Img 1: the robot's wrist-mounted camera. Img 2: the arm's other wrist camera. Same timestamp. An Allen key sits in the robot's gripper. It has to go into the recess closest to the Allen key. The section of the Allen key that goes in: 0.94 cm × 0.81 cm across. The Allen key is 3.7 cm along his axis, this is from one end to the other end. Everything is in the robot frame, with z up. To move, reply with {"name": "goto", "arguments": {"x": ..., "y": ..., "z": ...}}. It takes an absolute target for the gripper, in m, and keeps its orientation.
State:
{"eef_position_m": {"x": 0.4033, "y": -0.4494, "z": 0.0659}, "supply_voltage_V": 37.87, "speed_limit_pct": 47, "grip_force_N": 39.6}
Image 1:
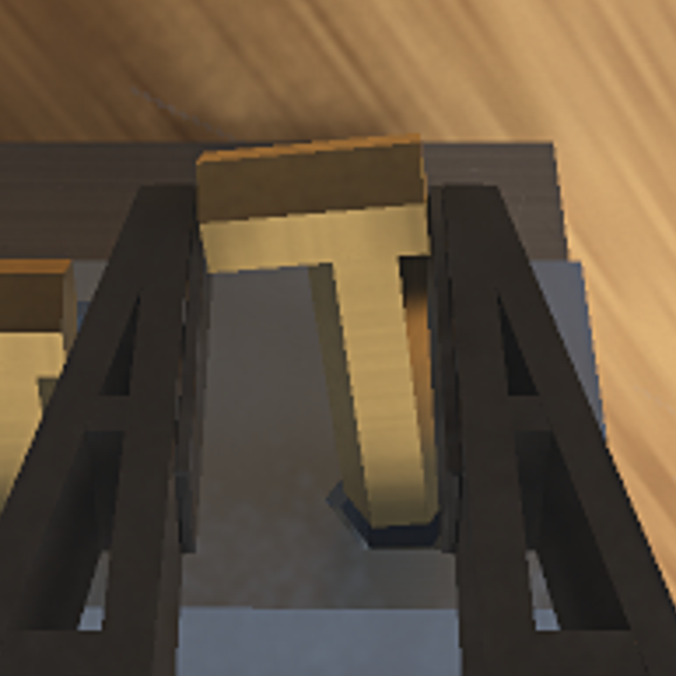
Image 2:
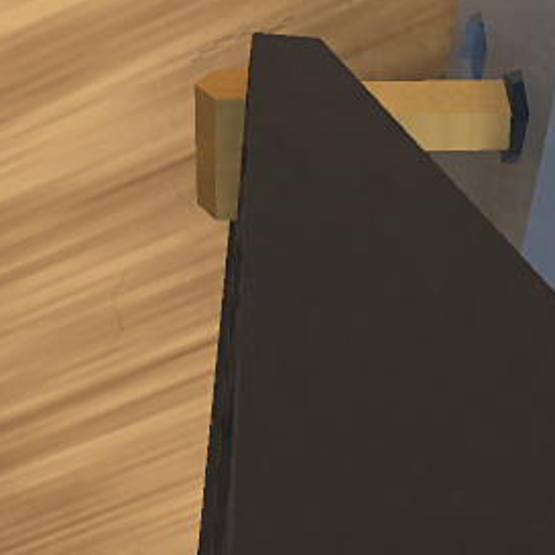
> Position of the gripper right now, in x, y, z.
{"x": 0.4033, "y": -0.4494, "z": 0.0659}
